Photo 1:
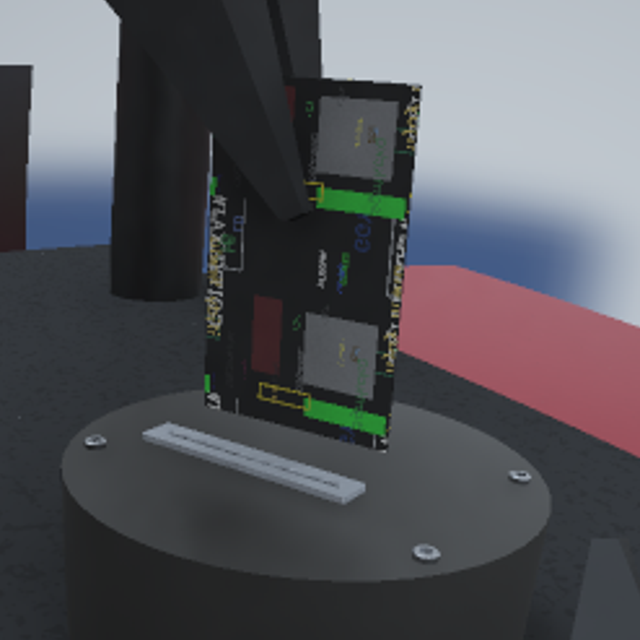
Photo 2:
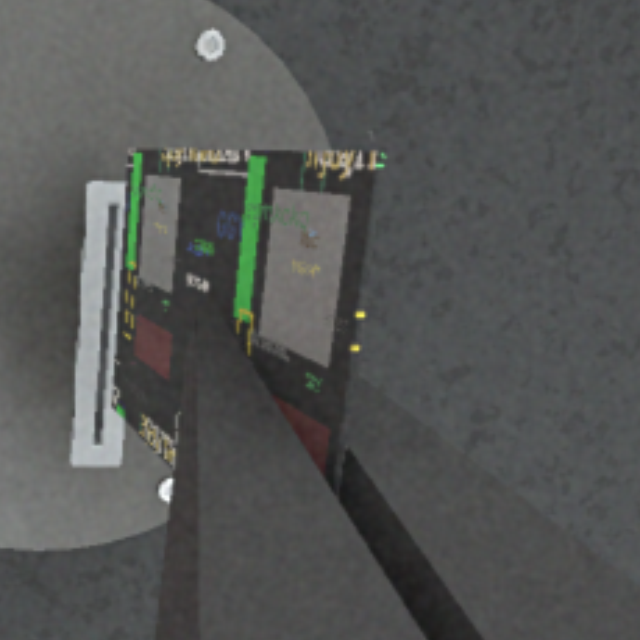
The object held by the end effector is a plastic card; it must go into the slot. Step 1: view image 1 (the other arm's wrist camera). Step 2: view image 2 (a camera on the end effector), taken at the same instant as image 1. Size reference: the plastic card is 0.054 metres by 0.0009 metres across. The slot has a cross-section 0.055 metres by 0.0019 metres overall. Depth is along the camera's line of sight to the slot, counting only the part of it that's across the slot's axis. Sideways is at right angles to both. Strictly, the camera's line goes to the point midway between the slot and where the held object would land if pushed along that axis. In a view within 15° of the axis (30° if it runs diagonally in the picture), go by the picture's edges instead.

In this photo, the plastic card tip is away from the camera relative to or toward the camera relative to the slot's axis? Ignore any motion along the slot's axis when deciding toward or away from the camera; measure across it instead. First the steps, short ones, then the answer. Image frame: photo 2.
Photo 2: tip at x=121, y=282, slot at x=105, y=329
Photo 1: tip at x=291, y=427, slot at x=248, y=456
Let g be the gap along the axis, d the offset away from photo 2's camera, and s the offset downward in photo 2
s ≈ -10.2 mm
In photo 2 it looks -3.4 mm out along the axis: 0.3 g + 0.95 d + 0.08 s = -3.4
In photo 1 it looks 8.1 mm out along the axis: 0.93 g - 0.16 d + 0.33 s = 8.1
Solving: g = 11.2 mm, d = -6.3 mm
=> Toward
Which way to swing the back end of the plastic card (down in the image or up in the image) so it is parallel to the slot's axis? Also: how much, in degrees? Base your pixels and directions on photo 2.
0°
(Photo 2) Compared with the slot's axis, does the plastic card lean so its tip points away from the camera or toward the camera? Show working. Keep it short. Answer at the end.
Tip at x=121, y=282
50 mm back along its center line: x=218, y=333
If it were straight, that would be at x=209, y=325
The difference has a component of 12.5 px away from the camera
At about 6.31 px/mm, that's 12.5 / 6.31 = 2.0 mm
Its back end leans asin(2.0 / 50) = 2° that way, so its tip points toward the camera
=> Toward
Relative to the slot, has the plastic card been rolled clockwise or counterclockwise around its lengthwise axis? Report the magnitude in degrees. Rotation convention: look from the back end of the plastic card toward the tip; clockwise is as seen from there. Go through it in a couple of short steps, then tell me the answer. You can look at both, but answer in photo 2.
Across its tip, its midline runs from x=113, y=400 to x=129, y=155
Matched to the slot, that would run from x=112, y=400 to x=131, y=155
So it's rolled about 1° counterclockwise
=> 1° counterclockwise
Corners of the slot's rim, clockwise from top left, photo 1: x=167, y=433, x=171, y=431, x=339, y=483, x=335, y=486
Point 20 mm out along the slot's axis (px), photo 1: x=253, y=383
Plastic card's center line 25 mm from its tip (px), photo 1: x=296, y=331
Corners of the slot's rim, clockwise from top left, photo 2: x=109, y=206, x=118, y=206, x=101, y=444, x=93, y=444
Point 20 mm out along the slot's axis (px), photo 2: x=130, y=347
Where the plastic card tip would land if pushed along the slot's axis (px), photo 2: x=107, y=275
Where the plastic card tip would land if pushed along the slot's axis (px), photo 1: x=287, y=468
